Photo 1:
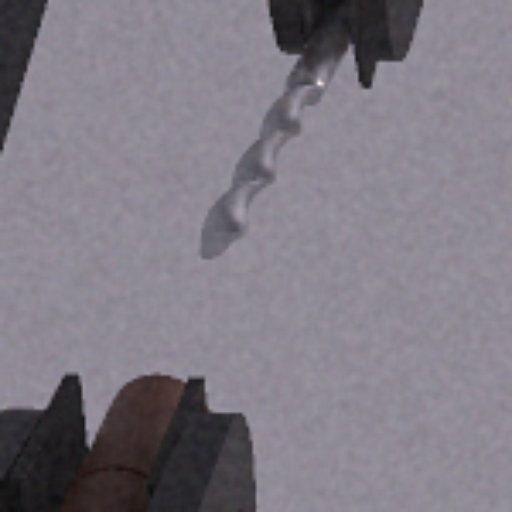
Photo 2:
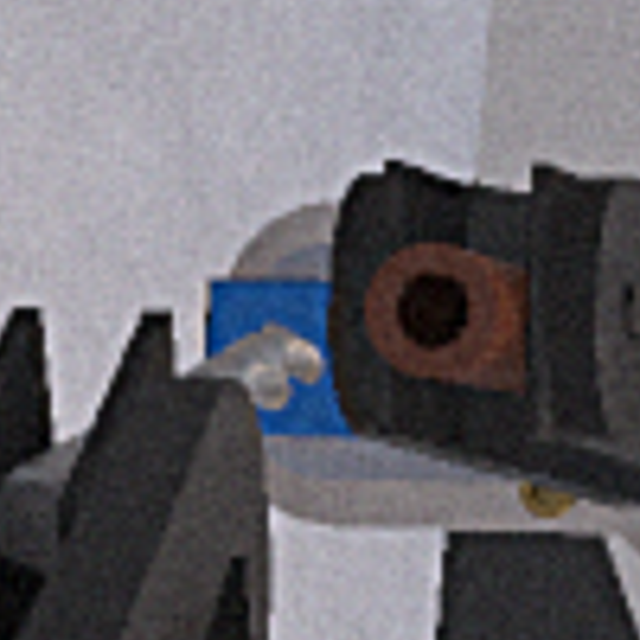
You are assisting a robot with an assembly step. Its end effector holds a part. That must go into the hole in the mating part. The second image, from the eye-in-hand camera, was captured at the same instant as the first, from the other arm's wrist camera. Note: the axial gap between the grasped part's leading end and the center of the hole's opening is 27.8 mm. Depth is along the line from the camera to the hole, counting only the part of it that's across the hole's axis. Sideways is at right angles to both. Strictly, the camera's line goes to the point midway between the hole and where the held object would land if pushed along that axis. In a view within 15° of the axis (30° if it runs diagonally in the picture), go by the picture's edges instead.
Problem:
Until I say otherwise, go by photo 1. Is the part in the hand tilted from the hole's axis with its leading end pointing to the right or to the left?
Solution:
left

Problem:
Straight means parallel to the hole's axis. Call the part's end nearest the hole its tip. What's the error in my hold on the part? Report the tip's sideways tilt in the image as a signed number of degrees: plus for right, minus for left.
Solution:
-3°

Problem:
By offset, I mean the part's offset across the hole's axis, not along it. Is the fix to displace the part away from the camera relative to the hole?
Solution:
Yes

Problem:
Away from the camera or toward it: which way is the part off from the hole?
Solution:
toward

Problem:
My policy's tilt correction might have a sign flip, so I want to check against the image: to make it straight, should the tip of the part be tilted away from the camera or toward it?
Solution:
The tip should be tilted toward the camera.

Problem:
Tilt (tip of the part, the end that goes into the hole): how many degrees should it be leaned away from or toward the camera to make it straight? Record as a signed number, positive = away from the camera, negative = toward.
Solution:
-11°

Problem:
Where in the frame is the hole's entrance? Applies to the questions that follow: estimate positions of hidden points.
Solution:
(161, 420)

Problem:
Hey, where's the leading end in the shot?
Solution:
(215, 246)

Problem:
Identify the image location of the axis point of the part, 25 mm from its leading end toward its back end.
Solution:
(285, 121)

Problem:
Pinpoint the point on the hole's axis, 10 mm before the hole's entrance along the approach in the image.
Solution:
(183, 367)

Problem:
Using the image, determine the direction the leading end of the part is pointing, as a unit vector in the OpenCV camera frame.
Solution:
[-0.14, 0.60, -0.79]

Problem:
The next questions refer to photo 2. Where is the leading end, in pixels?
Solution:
(291, 353)

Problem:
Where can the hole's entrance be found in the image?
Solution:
(431, 309)

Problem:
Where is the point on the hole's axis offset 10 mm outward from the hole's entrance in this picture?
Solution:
(385, 299)

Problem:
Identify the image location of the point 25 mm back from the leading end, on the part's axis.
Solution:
(200, 412)

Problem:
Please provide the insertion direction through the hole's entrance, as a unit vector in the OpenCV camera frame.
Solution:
[0.13, 0.02, 0.99]

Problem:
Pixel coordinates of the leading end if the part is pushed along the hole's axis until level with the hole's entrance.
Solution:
(428, 376)

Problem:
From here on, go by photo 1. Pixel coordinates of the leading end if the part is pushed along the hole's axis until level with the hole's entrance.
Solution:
(156, 375)
